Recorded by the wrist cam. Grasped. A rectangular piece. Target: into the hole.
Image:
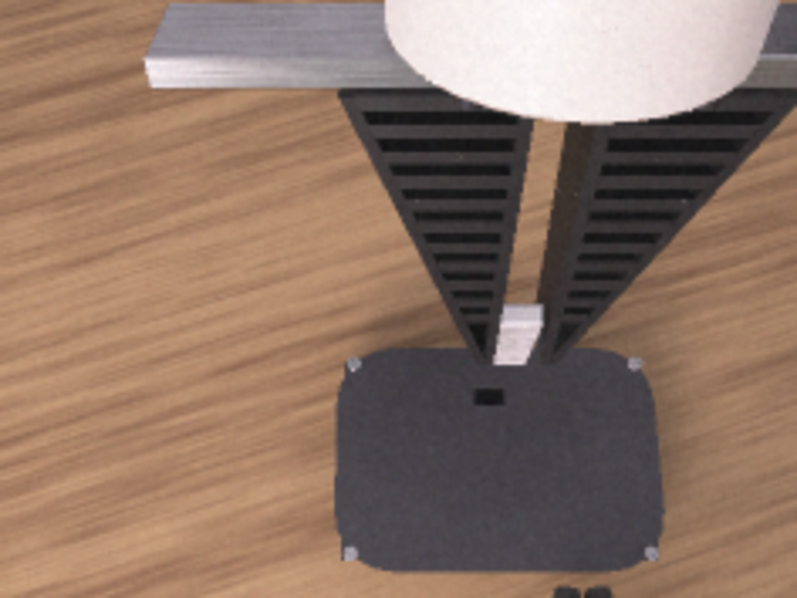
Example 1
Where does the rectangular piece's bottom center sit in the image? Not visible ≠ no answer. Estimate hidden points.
x=506, y=357
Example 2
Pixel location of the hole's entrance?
x=489, y=396
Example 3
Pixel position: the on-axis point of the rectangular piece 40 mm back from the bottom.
x=519, y=319
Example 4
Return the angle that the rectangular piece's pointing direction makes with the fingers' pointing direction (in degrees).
29 degrees
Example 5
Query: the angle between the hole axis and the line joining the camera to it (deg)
14 degrees
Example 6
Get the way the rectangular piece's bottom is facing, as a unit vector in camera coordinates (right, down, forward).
[0.07, 0.21, 0.97]
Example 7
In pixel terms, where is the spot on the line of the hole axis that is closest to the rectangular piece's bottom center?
x=508, y=361
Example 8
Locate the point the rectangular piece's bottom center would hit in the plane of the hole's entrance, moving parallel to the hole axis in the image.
x=487, y=392
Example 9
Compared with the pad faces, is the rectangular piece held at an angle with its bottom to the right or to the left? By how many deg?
right, 4 degrees
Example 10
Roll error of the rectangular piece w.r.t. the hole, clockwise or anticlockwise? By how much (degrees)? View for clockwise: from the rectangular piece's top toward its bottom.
Can't tell exactly from this view: probably between 23 degrees clockwise and 6 degrees anticlockwise. A closer look or another angle would help.
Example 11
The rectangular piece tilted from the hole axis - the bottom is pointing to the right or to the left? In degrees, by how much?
right, 4 degrees
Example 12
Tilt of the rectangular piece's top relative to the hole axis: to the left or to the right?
left
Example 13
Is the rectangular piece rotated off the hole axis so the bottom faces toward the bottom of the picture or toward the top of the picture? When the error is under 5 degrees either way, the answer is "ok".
ok
